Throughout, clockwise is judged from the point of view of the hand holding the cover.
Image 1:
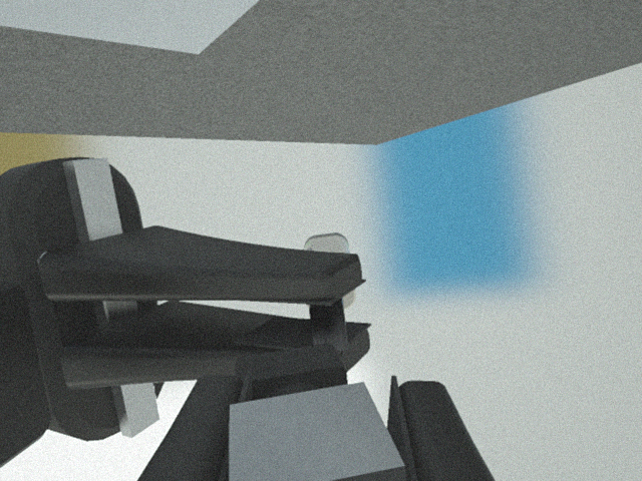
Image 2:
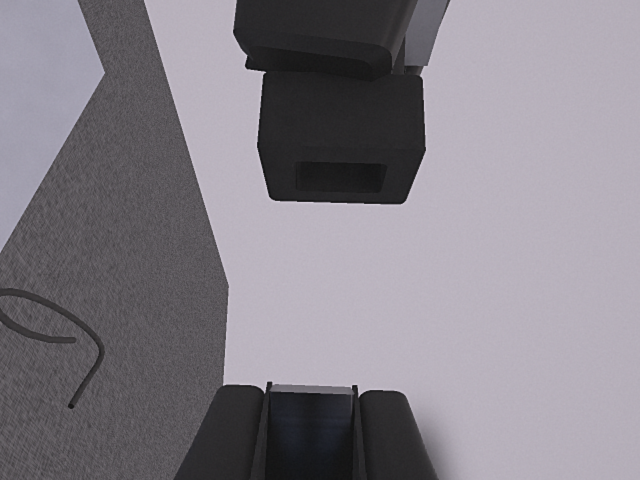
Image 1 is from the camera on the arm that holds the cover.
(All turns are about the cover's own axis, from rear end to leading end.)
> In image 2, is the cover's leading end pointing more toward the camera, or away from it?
toward

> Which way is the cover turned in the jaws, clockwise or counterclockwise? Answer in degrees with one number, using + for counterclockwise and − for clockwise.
8

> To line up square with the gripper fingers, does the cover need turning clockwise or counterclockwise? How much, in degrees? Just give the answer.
8° clockwise
